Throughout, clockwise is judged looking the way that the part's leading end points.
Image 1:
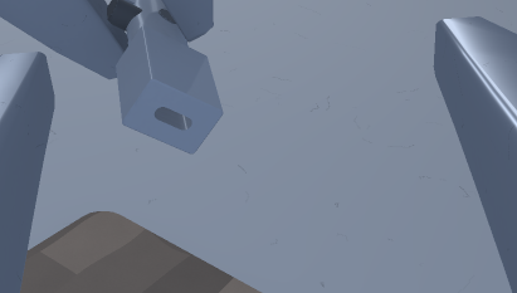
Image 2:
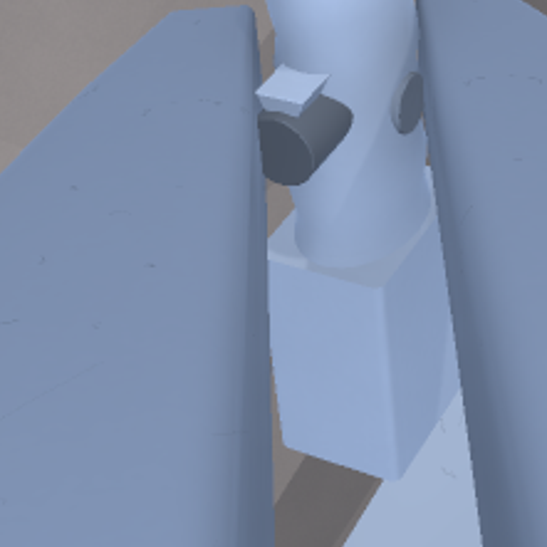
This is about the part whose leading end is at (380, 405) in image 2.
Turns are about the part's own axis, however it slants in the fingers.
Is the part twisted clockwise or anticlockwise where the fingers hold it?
clockwise
